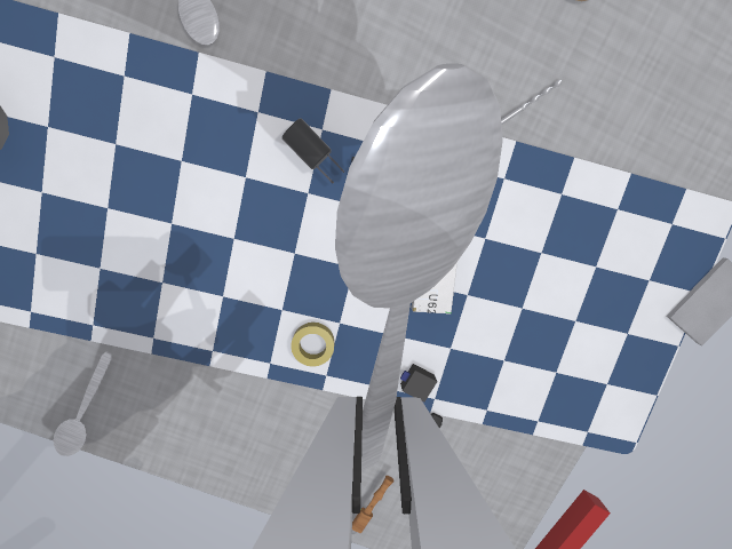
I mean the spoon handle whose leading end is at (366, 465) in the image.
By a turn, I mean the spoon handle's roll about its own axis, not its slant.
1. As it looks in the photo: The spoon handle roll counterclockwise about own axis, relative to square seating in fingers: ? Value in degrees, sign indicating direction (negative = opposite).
28
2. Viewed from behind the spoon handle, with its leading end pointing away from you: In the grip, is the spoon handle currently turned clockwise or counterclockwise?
Counterclockwise
